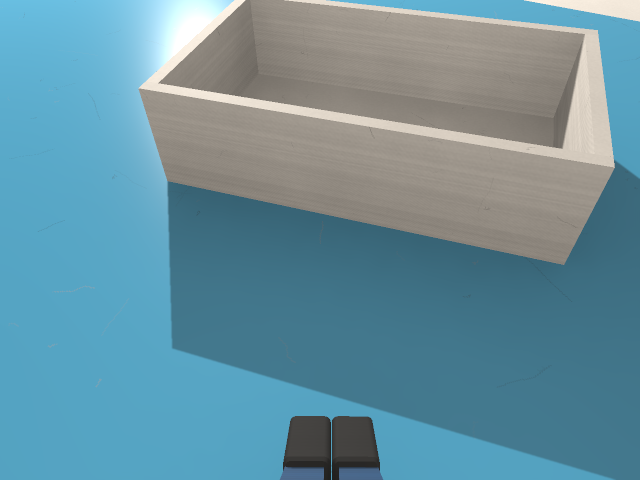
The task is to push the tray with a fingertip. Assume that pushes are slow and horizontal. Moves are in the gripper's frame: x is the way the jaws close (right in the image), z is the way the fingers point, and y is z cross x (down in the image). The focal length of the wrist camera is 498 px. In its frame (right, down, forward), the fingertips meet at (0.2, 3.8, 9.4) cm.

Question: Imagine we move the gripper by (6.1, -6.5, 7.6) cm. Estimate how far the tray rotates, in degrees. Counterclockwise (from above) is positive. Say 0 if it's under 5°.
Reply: 32
